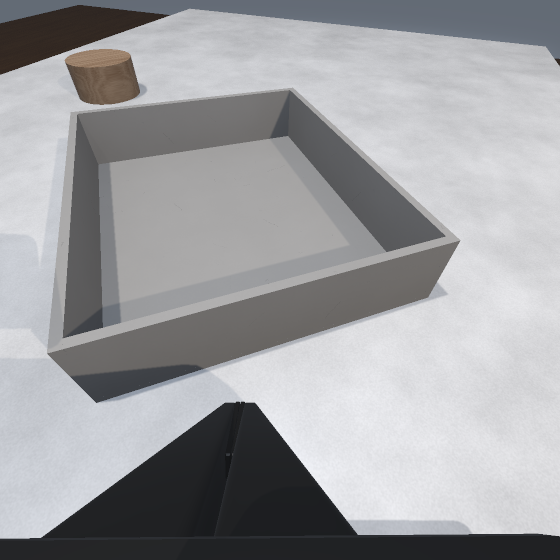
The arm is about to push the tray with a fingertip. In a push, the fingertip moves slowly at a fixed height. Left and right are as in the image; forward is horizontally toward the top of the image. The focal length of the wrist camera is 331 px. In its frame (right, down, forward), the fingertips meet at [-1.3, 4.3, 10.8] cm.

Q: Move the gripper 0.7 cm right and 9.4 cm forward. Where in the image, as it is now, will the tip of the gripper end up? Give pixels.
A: [268, 226]

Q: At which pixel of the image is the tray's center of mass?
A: [228, 204]

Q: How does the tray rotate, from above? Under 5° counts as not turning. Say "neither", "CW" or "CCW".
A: CCW

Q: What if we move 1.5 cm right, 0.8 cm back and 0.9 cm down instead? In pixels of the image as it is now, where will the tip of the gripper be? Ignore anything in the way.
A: [285, 445]

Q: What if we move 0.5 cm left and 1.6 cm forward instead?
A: [230, 365]
